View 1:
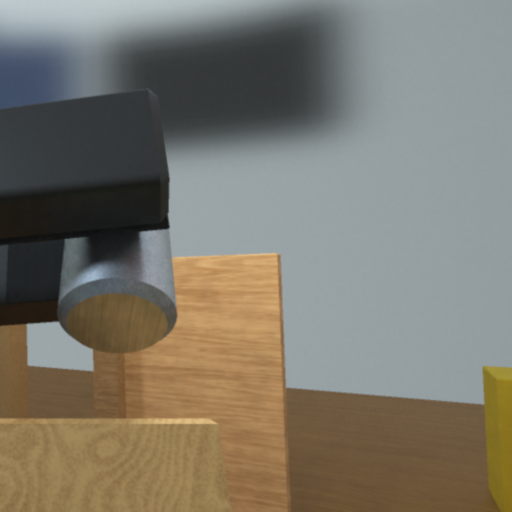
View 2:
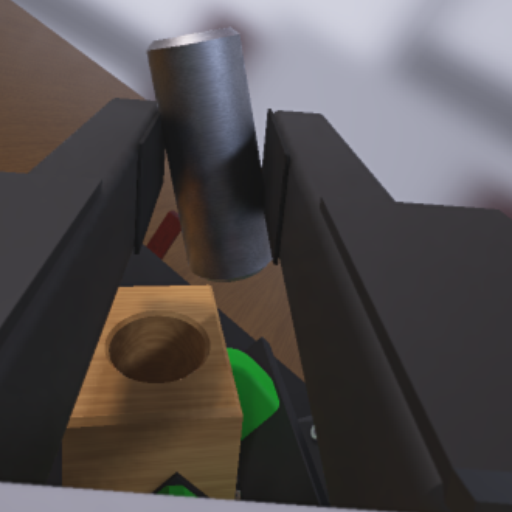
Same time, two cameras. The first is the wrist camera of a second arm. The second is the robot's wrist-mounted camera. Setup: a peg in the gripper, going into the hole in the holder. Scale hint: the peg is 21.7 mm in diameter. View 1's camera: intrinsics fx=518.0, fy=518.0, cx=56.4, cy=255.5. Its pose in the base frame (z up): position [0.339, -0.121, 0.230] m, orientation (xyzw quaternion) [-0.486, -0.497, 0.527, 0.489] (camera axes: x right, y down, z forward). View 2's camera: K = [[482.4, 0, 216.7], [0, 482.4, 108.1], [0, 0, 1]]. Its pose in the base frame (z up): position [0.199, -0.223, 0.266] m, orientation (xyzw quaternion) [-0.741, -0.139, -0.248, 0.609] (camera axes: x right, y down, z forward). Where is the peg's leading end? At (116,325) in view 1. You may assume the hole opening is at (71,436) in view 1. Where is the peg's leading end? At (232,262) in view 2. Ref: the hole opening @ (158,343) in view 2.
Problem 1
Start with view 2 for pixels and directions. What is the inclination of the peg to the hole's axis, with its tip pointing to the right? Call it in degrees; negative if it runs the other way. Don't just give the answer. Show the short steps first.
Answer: Tip at (232,262)
50 mm back along its center line: (197,64)
If it were straight, that would be at (250,62)
The difference has a component of 53.0 px to the left
At about 4.37 px/mm, that's 53.0 / 4.37 = 12.1 mm
Its back end leans asin(12.1 / 50) = 14° that way, so its tip points to the right
=> +14
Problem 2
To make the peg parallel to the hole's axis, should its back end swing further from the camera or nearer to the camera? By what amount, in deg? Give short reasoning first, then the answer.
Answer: If it were straight, the peg would be seen about 60° from end-on
It's seen about 63° from end-on
Its back end leans 63 - 60 = 3° further from the camera, so its tip points nearer to the camera
=> 3 degrees nearer
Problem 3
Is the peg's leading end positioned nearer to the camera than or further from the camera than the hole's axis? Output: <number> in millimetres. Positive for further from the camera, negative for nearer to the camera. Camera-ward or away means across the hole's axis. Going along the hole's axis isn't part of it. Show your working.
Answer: View 2: tip at (232,262), hole at (158,343)
View 1: tip at (116,325), hole at (71,436)
Let g be the gap along the axis, d the offset away from view 2's camera, and s the offset to the right in view 2
s ≈ 16.5 mm
In view 2 it looks 18.1 mm out along the axis: 0.78 g + 0.62 d - 0.05 s = 18.1
In view 1 it looks 8.4 mm across the axis (right is positive): 0.99 d - 0.13 s = 8.4
Solving: g = 15.8 mm, d = 10.7 mm
=> +10.7
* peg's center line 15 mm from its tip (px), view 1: (116,264)
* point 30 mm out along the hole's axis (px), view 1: (69,297)
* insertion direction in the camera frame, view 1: [0.00, 0.86, -0.50]
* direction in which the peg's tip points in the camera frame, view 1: [-0.08, 0.72, -0.69]
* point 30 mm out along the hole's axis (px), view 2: (164,224)
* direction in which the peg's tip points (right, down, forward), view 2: [0.17, 0.97, 0.16]
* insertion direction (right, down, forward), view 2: [-0.07, 0.97, 0.21]
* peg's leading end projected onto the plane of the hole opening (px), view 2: (227,318)
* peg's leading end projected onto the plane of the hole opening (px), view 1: (121,414)
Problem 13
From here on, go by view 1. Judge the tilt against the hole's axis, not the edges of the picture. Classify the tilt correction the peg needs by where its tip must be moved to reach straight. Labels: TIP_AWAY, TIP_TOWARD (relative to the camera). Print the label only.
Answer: TIP_AWAY
